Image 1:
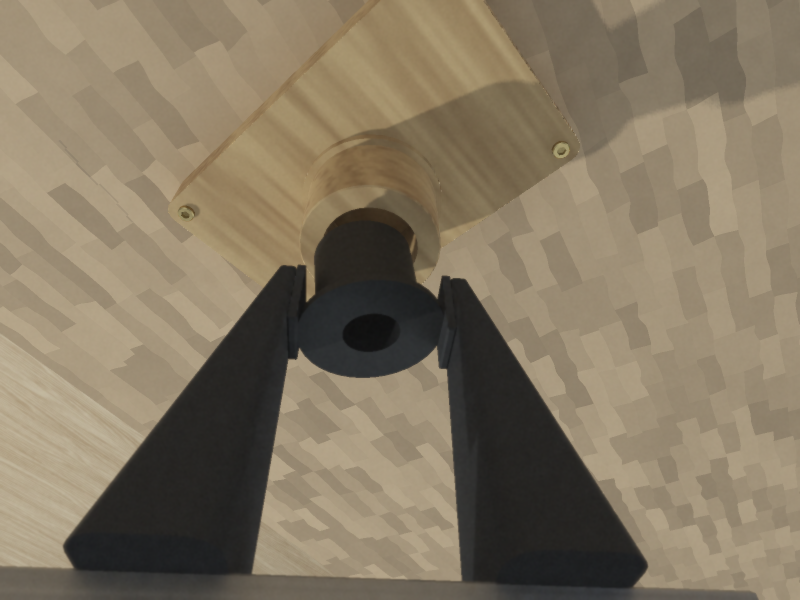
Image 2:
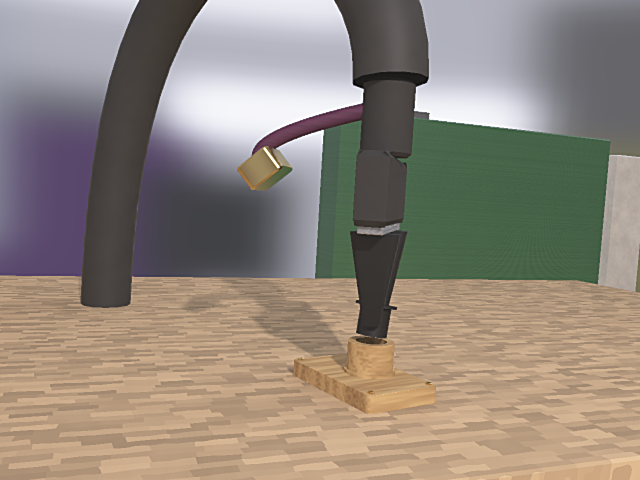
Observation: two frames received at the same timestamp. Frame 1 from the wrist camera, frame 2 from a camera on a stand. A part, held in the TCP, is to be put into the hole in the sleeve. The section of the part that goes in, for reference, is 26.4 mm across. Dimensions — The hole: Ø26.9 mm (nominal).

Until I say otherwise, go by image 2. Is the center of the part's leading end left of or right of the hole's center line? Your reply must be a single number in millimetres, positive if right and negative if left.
0
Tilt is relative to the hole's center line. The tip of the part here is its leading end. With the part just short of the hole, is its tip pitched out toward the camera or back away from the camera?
Out toward the camera
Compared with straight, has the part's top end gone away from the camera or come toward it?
Away
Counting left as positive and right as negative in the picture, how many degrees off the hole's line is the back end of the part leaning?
-6°
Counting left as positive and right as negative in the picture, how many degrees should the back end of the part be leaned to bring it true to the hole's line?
6°
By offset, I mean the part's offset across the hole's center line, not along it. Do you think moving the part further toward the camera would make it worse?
Yes
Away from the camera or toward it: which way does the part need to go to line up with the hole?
away
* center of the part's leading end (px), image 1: (362, 258)
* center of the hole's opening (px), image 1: (370, 248)
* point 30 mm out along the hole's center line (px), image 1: (366, 321)
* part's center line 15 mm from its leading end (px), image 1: (367, 298)
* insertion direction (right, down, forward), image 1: [-0.01, -0.65, 0.76]
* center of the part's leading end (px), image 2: (371, 335)
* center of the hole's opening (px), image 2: (371, 340)
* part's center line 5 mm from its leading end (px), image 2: (372, 329)
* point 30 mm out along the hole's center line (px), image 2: (373, 305)
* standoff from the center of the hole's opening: 5 mm
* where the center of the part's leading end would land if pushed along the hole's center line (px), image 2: (370, 341)
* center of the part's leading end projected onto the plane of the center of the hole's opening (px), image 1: (363, 248)
